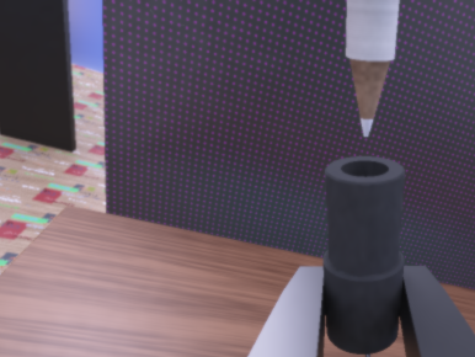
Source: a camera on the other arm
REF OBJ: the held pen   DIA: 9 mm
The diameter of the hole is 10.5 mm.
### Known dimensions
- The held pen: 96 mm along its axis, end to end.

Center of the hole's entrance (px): (364, 168)
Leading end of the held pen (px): (366, 136)
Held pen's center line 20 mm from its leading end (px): (372, 19)
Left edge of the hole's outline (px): (340, 168)
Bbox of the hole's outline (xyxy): [341, 160, 389, 176]
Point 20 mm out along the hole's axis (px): (366, 62)
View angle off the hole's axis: 71°

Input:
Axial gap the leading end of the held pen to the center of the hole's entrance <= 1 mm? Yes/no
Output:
No
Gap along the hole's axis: 7 mm
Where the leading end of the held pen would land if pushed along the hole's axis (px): (365, 168)
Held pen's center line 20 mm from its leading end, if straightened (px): (367, 18)

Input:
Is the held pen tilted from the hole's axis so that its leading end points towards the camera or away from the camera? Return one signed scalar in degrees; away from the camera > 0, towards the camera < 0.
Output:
2

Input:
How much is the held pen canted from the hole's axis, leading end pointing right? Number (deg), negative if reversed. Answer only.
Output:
-2

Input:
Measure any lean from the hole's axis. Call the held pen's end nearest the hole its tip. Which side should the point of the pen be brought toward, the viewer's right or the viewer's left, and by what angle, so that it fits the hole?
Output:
The viewer's right, 2°
